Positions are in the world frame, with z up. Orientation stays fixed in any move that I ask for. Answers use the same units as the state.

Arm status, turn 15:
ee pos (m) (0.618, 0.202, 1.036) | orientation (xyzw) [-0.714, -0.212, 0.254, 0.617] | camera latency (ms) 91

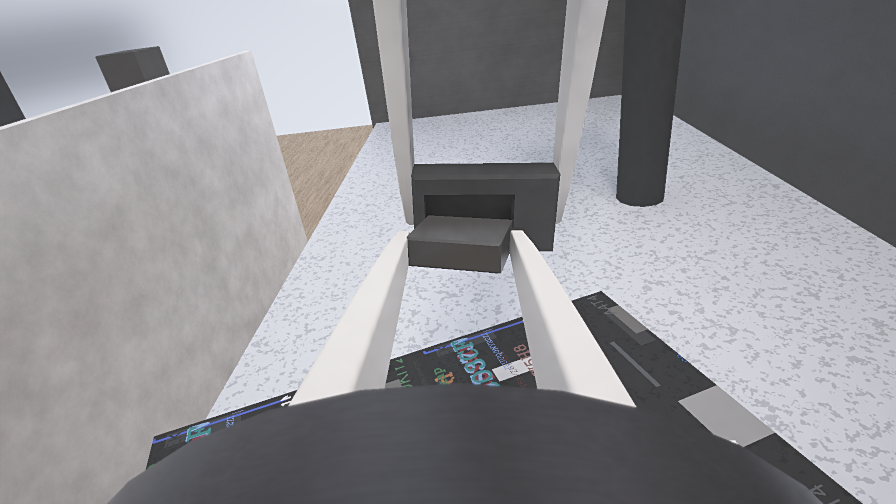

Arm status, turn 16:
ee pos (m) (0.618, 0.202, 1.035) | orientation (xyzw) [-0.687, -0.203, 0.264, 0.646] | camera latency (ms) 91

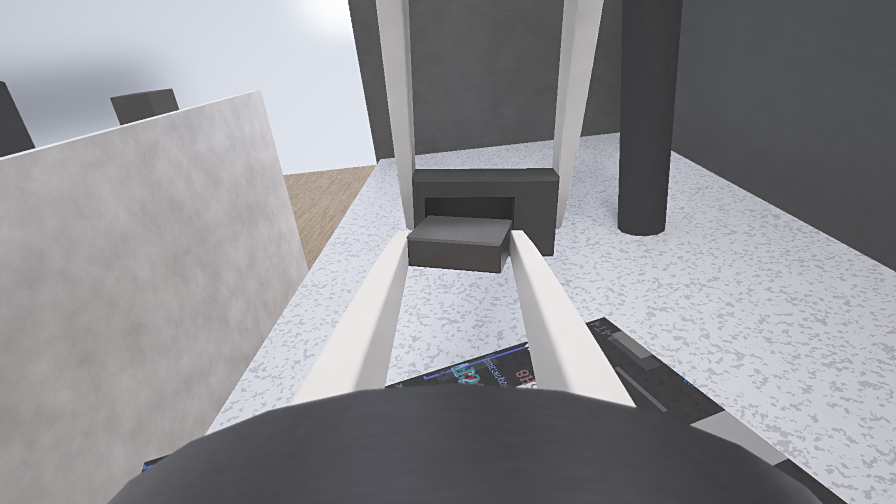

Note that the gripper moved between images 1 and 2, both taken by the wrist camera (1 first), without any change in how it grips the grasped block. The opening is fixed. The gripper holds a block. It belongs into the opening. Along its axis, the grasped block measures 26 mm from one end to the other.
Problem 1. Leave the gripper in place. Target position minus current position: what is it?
(0.000, 0.000, 0.000)

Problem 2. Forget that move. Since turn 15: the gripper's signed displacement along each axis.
(0.000, 0.000, -0.001)

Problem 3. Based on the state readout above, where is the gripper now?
(0.618, 0.202, 1.035)
